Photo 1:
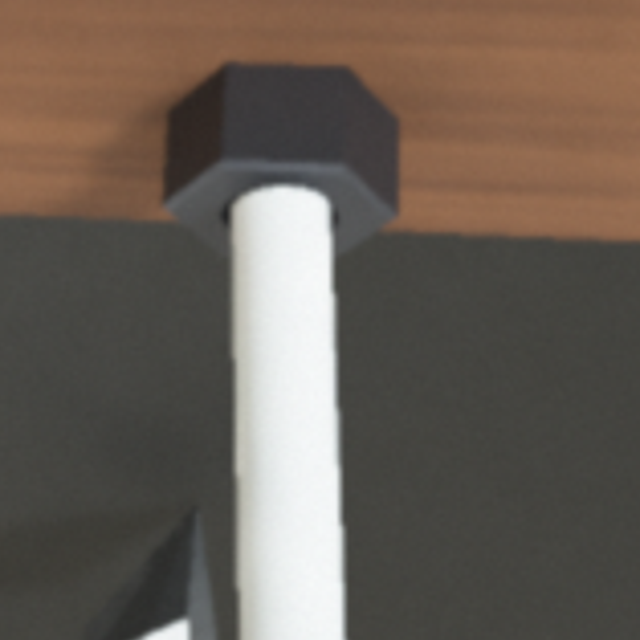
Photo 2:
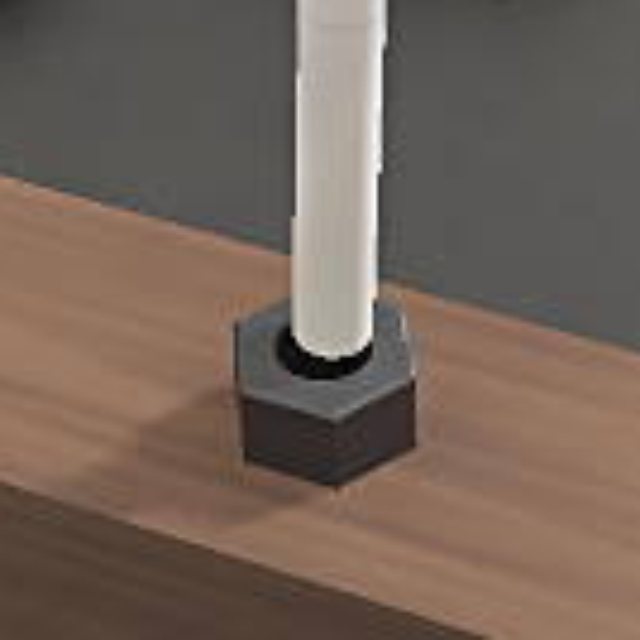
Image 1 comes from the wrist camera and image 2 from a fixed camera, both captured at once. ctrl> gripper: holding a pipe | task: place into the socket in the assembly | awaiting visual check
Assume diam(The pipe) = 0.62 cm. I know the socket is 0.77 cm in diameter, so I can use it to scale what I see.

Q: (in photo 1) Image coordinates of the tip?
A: (280, 208)

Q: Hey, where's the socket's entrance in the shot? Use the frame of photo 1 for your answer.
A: (279, 216)

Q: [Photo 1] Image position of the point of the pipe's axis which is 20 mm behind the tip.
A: (288, 501)

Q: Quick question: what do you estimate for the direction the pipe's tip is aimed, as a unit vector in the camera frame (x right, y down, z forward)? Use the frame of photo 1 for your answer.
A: [0.03, -0.91, 0.41]

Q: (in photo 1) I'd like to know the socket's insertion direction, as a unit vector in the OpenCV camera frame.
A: [0.09, -0.90, 0.44]

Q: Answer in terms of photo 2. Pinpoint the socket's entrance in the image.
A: (323, 347)

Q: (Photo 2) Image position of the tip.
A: (332, 328)

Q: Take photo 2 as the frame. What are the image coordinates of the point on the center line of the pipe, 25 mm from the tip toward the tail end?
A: (339, 85)

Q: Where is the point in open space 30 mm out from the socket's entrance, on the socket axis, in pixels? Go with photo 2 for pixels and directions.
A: (313, 36)

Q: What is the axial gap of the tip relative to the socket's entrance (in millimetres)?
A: 0.4 mm

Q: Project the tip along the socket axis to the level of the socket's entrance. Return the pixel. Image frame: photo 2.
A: (332, 332)

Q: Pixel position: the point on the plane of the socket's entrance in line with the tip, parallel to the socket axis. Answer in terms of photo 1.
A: (280, 203)

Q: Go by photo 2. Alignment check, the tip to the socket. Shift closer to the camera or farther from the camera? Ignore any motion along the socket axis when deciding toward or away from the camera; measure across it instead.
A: closer

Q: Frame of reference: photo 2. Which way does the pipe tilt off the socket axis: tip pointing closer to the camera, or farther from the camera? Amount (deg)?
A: farther, 3.3°

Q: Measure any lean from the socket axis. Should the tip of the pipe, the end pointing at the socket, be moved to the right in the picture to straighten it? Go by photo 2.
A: Yes

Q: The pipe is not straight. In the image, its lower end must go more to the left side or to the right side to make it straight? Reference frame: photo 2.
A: right
